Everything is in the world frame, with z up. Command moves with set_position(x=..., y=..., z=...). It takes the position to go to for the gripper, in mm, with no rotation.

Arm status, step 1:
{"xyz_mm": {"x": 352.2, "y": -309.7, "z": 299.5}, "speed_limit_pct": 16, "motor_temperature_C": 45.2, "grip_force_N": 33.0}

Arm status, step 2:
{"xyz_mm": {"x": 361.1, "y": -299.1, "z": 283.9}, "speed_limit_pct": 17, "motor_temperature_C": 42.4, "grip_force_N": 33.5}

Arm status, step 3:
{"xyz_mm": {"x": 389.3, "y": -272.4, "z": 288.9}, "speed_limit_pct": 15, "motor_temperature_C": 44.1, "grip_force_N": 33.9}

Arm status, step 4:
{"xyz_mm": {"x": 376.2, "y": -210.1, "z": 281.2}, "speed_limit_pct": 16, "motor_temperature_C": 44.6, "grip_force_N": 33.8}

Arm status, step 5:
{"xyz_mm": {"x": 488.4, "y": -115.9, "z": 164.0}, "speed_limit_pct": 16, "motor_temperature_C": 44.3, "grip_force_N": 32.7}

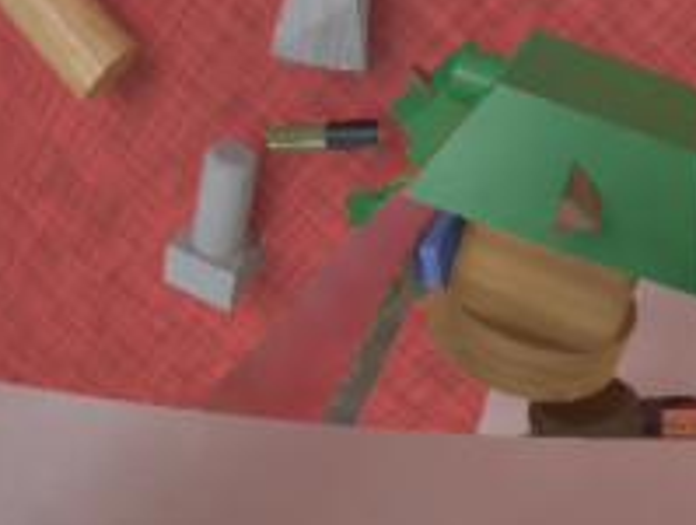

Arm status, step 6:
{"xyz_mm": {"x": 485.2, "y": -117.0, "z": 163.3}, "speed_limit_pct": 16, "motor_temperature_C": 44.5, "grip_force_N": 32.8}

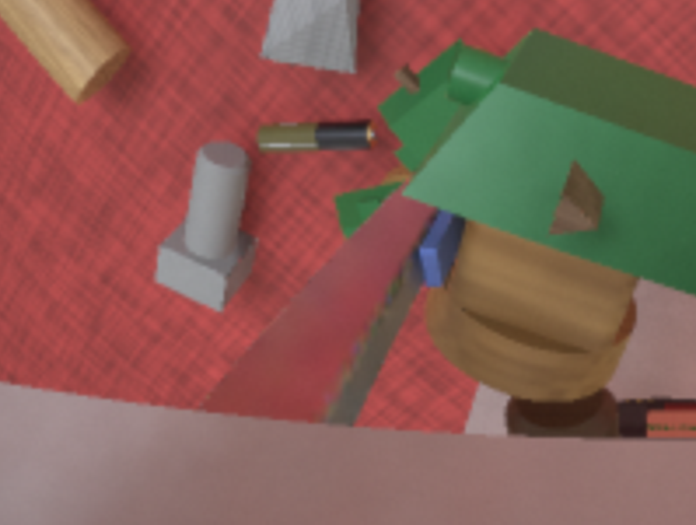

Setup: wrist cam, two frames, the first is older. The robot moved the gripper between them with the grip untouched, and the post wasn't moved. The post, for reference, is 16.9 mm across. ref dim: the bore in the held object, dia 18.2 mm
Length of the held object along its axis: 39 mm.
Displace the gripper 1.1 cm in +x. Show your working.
Now at {"x": 485.2, "y": -117.0, "z": 163.3}
Move by {"x": 11.0, "y": 0.0, "z": 0.0}
x: 485.2 + 11.0 = 496.2
y: -117.0 + 0.0 = -117.0
z: 163.3 + 0.0 = 163.3
Answer: set_position(x=496.2, y=-117.0, z=163.3)

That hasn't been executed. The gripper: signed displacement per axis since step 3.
{"x": 95.9, "y": 155.4, "z": -125.6}
